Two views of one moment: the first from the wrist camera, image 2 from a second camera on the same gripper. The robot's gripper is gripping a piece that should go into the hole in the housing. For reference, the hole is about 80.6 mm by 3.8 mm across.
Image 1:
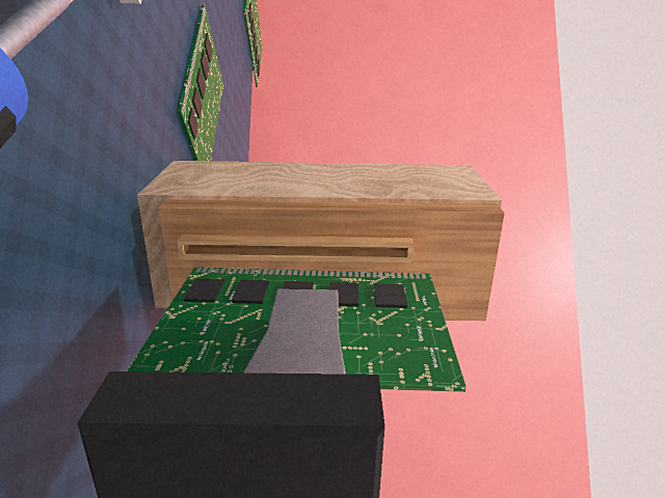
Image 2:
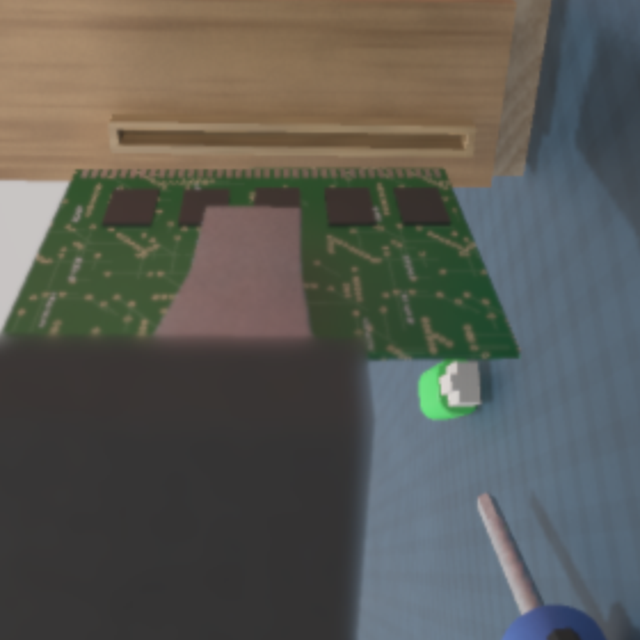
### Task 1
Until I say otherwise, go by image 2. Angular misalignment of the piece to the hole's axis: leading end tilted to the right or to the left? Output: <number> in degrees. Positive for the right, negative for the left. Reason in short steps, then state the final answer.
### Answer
Leading end at (261, 171)
10 mm back along its center line: (261, 195)
If it were straight, that would be at (259, 194)
The difference has a component of 1.6 px to the right
At about 4.96 px/mm, that's 1.6 / 4.96 = 0.3 mm
Its rear end leans asin(0.3 / 10) = 2° that way, so its leading end points to the left
=> -2
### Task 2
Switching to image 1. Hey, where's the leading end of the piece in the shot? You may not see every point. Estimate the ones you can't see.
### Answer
(311, 272)
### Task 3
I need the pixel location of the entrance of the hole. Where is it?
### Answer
(295, 251)
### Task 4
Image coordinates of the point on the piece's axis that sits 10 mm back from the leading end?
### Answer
(309, 286)
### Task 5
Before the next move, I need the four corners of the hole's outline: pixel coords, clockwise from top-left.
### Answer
(183, 245), (407, 248), (406, 257), (184, 254)
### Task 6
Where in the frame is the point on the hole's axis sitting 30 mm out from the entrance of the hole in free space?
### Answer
(288, 294)
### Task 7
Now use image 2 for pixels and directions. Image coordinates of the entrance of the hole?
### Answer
(292, 140)
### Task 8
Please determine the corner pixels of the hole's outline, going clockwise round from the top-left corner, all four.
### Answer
(117, 130), (466, 135), (464, 149), (118, 145)
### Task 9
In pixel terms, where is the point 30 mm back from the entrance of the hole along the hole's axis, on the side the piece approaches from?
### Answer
(291, 205)
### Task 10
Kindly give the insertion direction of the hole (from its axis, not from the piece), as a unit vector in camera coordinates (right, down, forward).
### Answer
[0.00, -0.43, 0.90]
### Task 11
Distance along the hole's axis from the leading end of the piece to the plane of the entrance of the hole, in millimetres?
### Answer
15.7 mm
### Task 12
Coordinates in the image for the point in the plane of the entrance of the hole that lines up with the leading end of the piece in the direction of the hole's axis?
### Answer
(264, 139)
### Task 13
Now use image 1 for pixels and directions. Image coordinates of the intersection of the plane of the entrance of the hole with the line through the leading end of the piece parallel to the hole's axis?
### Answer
(313, 251)
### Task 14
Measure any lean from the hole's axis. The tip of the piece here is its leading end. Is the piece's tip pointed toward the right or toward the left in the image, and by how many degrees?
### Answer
Toward the right, 2°
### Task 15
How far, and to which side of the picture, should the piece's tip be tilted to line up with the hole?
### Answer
2° to the left
